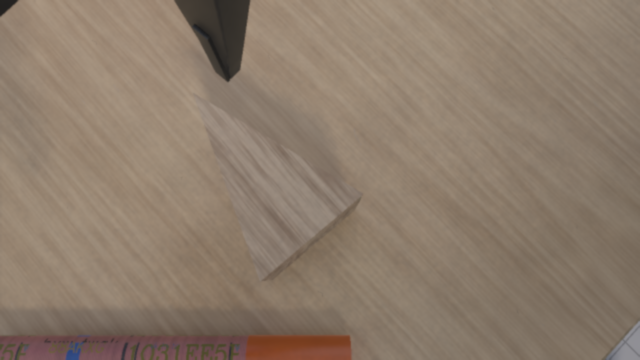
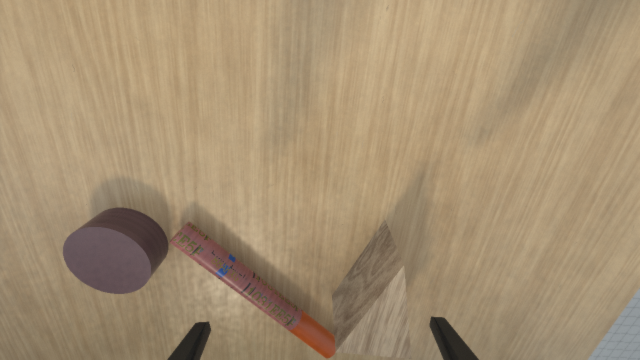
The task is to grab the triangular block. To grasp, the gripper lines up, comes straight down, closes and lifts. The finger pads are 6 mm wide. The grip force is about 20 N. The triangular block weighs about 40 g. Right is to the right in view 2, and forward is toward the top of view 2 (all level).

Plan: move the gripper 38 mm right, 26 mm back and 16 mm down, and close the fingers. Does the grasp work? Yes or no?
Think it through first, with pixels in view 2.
Open fingertips: (298, 332) and (481, 328)
Their height above the table: 48 mm
Way in: clear.
Between the pads: nothing. They close 5 mm short of it.
Answer: No

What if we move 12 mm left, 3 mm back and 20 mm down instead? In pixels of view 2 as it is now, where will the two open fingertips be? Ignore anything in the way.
(201, 296) and (391, 292)

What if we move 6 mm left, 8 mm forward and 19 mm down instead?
(209, 279) and (406, 275)
